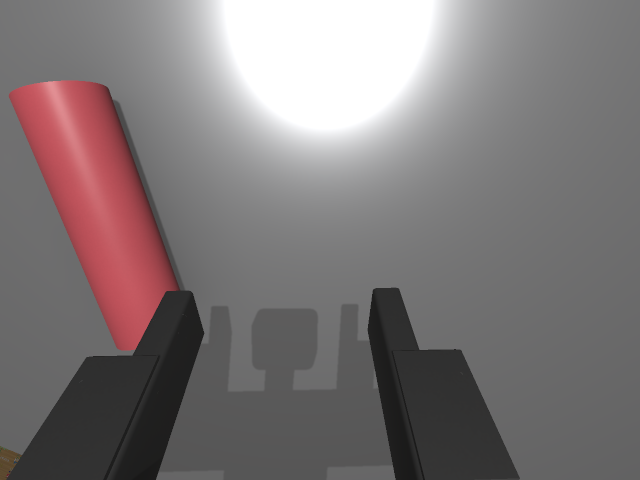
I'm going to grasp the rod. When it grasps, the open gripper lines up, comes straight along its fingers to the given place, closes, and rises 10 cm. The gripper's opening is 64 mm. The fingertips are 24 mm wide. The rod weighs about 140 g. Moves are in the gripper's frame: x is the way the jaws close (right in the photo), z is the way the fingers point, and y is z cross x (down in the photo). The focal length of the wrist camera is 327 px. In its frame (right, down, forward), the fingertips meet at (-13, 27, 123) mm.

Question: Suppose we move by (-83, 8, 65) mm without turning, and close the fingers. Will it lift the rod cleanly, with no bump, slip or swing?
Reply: Yes

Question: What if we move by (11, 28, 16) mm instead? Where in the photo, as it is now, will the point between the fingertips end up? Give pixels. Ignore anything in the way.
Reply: (314, 329)

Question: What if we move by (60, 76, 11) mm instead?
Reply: (405, 395)

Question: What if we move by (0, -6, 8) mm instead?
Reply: (285, 284)

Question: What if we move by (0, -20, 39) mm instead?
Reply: (287, 214)

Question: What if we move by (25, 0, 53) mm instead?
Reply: (339, 234)

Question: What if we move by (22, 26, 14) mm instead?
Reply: (338, 329)
